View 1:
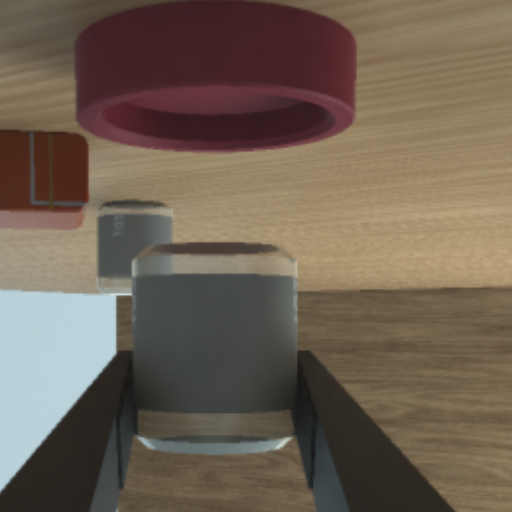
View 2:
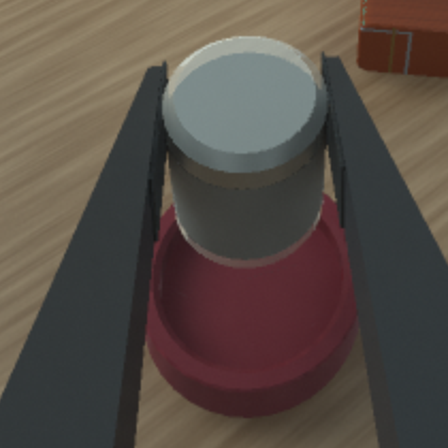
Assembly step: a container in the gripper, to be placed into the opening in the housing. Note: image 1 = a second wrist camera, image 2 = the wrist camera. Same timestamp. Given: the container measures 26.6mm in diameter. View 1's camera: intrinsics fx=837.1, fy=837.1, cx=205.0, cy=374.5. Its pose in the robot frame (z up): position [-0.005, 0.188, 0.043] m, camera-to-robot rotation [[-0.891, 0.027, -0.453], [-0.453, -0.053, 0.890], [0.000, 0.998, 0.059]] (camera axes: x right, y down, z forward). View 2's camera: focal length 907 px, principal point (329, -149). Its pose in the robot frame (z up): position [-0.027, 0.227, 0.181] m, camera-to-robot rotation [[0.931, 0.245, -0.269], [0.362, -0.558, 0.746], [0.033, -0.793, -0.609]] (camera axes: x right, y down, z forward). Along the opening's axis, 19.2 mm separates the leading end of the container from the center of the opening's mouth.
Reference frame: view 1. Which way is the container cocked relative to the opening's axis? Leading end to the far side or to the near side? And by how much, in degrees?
0 degrees

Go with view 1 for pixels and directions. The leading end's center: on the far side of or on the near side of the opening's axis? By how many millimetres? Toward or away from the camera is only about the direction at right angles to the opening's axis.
far side, 2.3 mm

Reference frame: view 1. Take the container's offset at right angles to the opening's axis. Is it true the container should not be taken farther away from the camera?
Yes
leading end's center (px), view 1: (214, 249)
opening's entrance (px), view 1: (215, 124)
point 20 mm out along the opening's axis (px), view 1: (215, 252)
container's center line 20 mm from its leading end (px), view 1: (214, 372)
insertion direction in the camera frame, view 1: [0.00, -1.00, -0.06]
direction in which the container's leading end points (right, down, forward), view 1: [0.00, -1.00, -0.06]
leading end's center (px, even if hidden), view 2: (249, 202)
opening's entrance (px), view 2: (251, 269)
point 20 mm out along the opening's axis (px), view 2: (249, 211)
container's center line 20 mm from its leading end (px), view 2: (247, 135)
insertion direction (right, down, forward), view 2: [-0.03, 0.79, 0.61]
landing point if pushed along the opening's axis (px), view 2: (251, 257)
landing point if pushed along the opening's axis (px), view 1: (214, 128)

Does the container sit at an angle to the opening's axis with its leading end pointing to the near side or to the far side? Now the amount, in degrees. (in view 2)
0 degrees

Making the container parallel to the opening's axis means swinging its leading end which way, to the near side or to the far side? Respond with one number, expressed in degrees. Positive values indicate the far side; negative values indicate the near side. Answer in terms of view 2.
0
